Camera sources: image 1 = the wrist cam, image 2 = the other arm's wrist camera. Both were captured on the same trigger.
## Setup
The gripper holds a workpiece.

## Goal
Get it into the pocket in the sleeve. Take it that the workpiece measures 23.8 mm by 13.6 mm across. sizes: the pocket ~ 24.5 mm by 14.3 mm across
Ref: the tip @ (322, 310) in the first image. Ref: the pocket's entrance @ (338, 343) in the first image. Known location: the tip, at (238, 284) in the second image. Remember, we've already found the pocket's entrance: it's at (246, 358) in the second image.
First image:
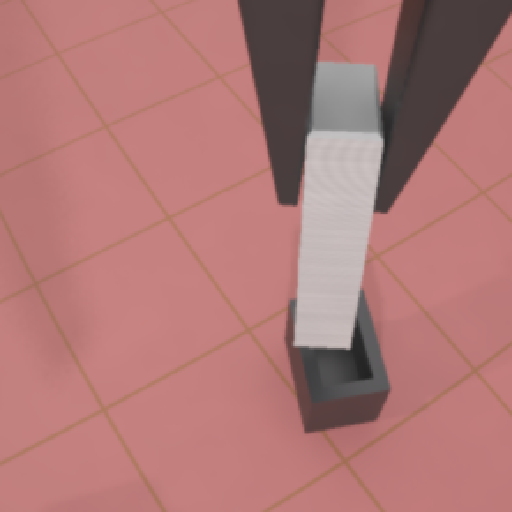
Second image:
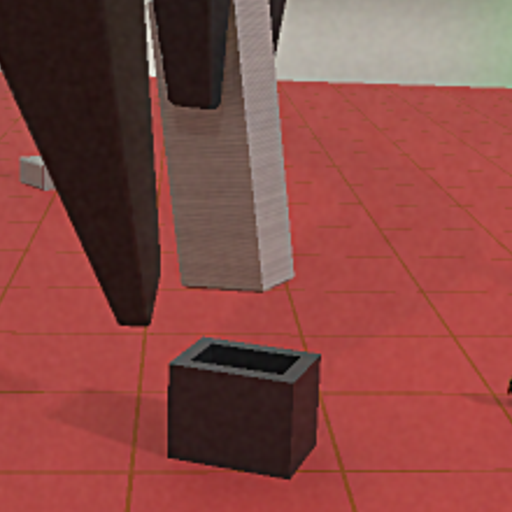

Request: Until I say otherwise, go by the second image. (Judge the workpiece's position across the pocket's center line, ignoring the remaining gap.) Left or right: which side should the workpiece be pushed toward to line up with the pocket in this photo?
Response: right
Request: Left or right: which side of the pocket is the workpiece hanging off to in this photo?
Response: left
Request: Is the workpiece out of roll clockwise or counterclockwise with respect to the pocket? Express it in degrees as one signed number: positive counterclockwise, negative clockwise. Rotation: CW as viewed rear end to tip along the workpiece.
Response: -14
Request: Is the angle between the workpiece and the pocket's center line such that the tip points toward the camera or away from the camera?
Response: Toward
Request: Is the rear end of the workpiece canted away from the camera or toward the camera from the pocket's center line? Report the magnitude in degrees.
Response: Away, 3°
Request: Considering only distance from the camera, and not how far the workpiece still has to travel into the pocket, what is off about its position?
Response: It is too close to the camera
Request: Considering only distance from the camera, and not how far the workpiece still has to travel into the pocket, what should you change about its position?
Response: Move it farther from the camera
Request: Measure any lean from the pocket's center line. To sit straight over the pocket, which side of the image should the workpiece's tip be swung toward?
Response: Left
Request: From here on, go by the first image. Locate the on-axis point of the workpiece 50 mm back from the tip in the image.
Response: (338, 164)
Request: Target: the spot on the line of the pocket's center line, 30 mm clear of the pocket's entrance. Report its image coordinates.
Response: (352, 290)
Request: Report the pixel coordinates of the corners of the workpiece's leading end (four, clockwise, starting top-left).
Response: (301, 276), (345, 278), (345, 347), (297, 344)
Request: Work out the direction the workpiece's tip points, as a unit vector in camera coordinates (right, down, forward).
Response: [-0.01, 0.71, 0.70]
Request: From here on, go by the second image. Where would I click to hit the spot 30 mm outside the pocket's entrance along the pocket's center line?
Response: (249, 242)
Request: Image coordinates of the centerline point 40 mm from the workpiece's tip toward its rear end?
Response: (220, 116)
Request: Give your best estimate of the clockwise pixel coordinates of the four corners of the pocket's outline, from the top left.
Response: (190, 360), (211, 343), (301, 356), (283, 375)
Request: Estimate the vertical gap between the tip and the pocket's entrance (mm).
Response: 21.2 mm
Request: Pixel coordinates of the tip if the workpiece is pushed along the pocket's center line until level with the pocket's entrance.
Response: (235, 367)
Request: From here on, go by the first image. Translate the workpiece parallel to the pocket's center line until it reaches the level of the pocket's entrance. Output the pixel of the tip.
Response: (315, 346)
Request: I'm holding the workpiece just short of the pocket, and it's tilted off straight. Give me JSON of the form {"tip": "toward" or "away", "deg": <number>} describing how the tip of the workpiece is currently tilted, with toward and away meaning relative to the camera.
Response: {"tip": "toward", "deg": 7}
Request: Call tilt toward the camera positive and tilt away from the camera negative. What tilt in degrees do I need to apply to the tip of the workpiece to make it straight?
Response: -7°
